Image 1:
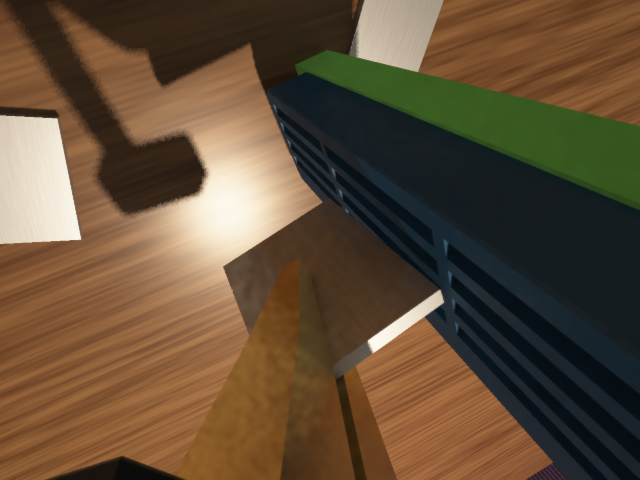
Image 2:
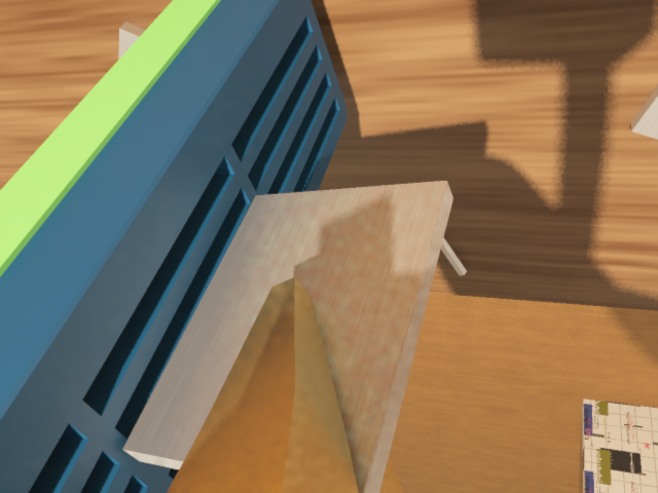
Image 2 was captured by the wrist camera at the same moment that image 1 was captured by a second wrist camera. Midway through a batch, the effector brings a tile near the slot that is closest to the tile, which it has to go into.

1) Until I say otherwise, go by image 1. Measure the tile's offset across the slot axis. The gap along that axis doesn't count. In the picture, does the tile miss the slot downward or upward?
It misses downward in the picture.
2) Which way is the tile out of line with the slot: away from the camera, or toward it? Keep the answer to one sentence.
It is out of line toward the camera.
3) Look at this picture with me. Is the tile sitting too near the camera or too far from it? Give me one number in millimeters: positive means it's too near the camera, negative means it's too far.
+3.2 mm
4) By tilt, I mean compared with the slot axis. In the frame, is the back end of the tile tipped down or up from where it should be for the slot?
down
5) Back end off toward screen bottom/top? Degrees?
Toward screen bottom, 5.5°
